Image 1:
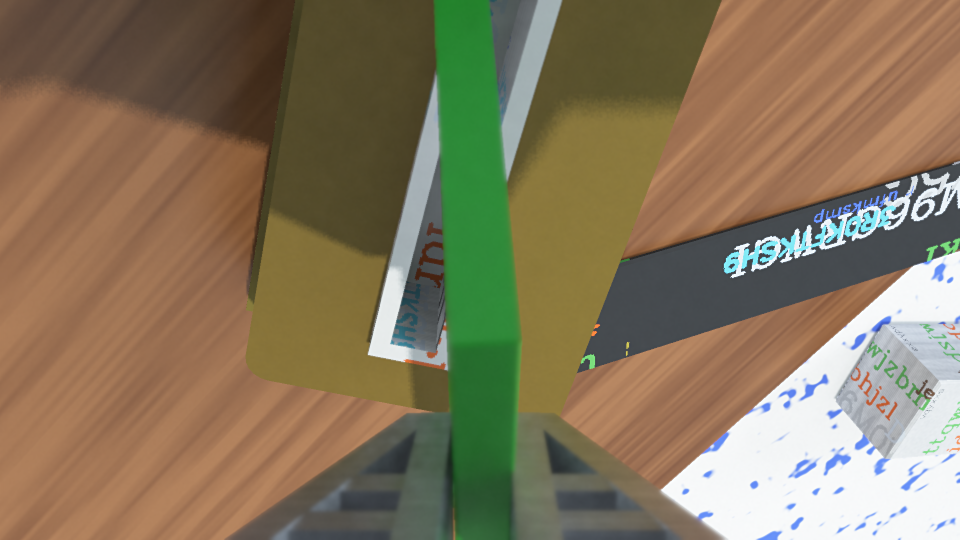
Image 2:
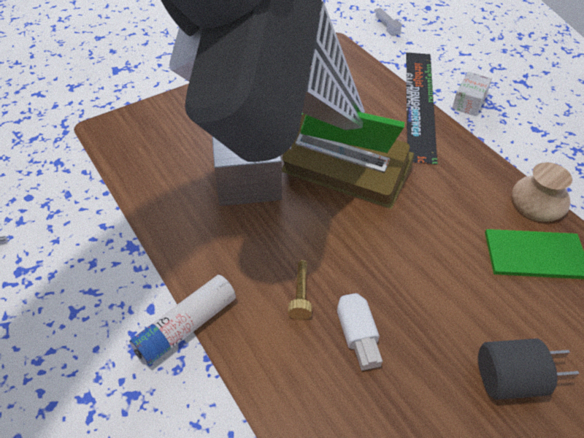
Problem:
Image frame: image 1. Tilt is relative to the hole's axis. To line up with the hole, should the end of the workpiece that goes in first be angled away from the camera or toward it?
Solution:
away

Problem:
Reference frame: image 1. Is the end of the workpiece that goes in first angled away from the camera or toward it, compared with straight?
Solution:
toward

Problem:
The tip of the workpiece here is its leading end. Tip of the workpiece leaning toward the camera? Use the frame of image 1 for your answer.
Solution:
Yes

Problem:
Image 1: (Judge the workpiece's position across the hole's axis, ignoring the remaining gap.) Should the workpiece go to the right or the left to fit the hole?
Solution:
It should go to the right.

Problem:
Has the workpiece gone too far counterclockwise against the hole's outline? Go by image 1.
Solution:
Yes

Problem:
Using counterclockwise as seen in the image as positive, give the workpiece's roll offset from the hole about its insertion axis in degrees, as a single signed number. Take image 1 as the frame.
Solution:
14

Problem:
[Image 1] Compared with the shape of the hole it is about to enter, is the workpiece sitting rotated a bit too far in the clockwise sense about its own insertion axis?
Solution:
No

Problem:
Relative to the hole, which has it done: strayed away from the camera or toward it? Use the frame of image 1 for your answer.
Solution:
away

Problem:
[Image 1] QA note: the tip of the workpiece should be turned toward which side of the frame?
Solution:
Right

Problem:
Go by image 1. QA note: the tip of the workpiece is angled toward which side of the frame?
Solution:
Left

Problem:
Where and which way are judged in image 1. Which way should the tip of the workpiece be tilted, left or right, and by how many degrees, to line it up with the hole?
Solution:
Right, 4 degrees
